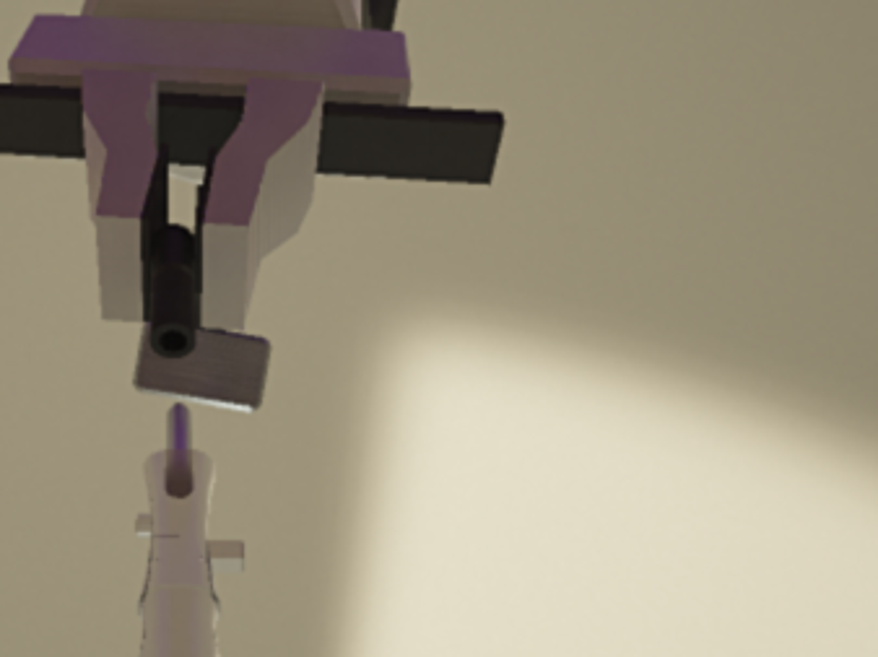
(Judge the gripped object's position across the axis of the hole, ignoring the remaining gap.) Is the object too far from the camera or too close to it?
Too far from the camera, by 4 mm.
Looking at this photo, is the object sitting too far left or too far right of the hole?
It's sitting too far right.
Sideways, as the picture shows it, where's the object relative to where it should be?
Too far right
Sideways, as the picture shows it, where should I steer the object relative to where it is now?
Further left
